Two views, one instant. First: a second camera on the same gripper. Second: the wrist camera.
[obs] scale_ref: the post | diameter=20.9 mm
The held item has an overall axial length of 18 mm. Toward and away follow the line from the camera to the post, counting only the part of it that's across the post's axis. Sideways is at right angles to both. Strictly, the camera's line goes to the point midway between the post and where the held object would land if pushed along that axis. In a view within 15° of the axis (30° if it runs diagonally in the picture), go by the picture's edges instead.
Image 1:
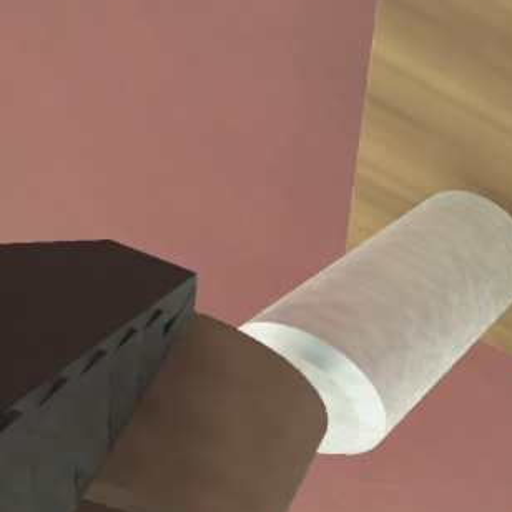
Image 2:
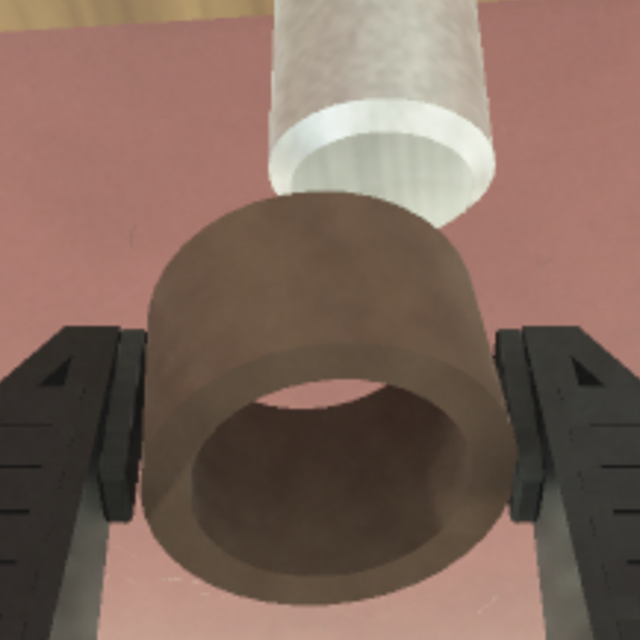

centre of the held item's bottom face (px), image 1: x=171, y=387
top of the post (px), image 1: x=293, y=402
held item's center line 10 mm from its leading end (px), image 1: x=113, y=468
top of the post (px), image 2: x=382, y=188
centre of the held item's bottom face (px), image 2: x=312, y=320
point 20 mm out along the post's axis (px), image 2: x=390, y=394
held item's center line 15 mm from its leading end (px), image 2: x=327, y=453
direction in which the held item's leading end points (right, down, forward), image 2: [-0.09, -0.49, 0.87]
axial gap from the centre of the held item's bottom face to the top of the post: 9.2 mm
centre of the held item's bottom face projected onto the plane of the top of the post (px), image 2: x=312, y=233
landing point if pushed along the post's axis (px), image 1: x=241, y=338
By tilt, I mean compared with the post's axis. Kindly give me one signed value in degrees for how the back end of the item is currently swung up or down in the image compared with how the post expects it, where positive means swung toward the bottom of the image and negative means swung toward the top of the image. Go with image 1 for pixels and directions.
+17.5°
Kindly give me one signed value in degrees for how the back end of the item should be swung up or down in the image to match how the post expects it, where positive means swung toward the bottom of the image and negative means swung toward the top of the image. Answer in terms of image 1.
-17.5°
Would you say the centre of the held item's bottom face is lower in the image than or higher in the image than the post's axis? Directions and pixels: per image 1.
higher
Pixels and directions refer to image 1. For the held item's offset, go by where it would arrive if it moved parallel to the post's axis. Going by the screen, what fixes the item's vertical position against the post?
Bring it lower
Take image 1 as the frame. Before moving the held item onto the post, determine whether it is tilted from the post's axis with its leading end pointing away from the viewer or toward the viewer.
away
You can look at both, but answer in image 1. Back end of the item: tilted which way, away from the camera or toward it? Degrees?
Toward the camera, 1.7°
